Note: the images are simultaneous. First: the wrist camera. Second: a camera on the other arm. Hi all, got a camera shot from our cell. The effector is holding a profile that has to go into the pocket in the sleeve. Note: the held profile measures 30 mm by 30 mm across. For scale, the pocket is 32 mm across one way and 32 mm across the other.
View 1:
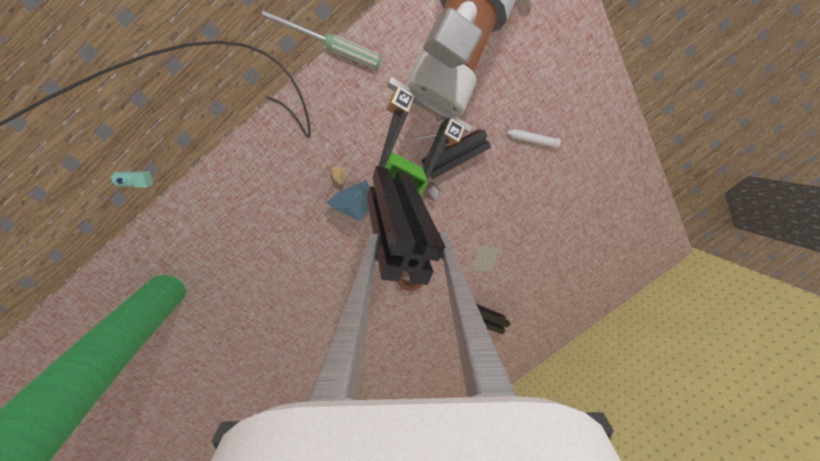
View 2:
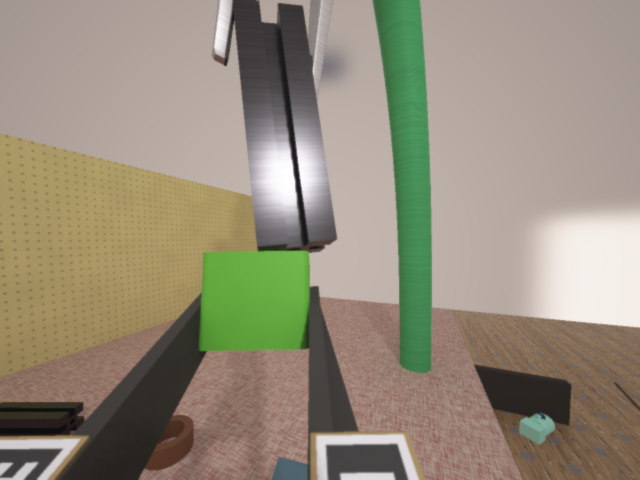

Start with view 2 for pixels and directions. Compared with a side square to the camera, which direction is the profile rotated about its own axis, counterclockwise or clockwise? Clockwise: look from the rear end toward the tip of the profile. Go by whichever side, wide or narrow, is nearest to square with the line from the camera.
Counterclockwise

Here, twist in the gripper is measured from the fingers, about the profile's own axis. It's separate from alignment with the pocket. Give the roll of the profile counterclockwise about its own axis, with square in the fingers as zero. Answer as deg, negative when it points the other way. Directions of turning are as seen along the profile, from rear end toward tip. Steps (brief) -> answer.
Across its tip, its midline runs from [257, 253] to [327, 246]
Square in the fingers, that would run from [259, 251] to [322, 248]
So it's rolled about 20° clockwise
So: -20

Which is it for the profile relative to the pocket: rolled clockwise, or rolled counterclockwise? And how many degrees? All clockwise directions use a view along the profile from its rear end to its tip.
11° counterclockwise

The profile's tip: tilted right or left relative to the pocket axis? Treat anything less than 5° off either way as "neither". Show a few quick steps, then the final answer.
Tip at [293, 249]
50 mm back along its center line: [280, 142]
If it were straight, that would be at [293, 141]
The difference has a component of 12.8 px left
At about 2.21 px/mm, that's 12.8 / 2.21 = 5.8 mm
Its rear end leans asin(5.8 / 50) = 7° that way, so its tip points right
So: Right

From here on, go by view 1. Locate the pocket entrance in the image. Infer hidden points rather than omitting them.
[400, 190]

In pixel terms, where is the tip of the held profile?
[387, 185]

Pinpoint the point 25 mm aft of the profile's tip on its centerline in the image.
[392, 199]

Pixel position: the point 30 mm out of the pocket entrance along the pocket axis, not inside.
[402, 204]

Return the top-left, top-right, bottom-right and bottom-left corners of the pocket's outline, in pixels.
[392, 166], [424, 182], [407, 211], [375, 197]

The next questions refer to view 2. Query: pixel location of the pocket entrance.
[265, 257]

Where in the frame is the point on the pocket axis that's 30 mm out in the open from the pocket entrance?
[265, 190]

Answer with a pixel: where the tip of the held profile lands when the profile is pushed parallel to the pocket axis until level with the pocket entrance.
[293, 257]

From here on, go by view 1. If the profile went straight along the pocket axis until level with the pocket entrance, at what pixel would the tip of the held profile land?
[387, 184]

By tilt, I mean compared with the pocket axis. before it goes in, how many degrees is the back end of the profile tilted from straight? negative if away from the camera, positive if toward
-4°

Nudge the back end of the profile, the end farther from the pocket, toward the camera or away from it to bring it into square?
Toward the camera
